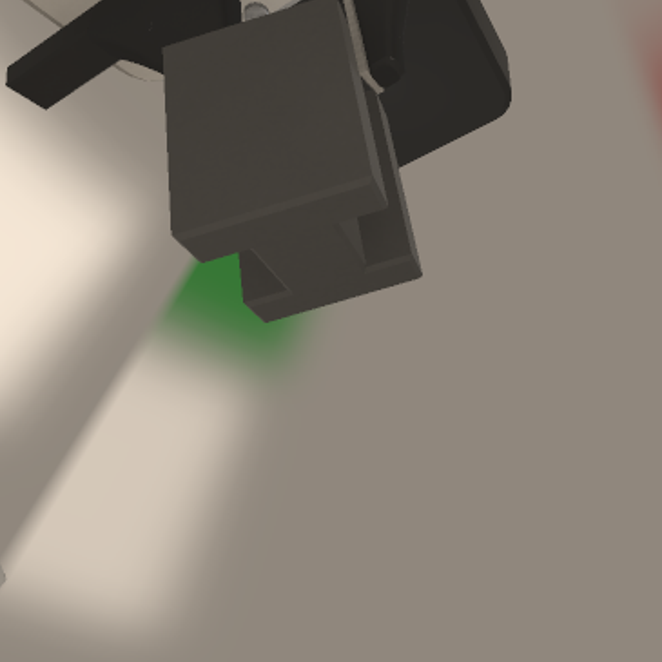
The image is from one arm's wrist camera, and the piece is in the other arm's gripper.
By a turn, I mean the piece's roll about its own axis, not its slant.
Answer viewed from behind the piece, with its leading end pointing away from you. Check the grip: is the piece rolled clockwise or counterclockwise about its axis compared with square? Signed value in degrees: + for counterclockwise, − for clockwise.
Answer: 16.0

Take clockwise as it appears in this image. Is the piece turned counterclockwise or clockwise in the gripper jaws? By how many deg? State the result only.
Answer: clockwise, 16.0 degrees

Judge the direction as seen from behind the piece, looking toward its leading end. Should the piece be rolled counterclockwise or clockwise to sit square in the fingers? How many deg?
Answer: clockwise, 16.0 degrees

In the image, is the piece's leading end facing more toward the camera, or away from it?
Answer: toward

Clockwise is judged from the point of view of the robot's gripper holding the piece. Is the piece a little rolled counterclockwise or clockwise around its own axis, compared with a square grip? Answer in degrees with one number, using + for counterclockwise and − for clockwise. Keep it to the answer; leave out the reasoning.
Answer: 16.0
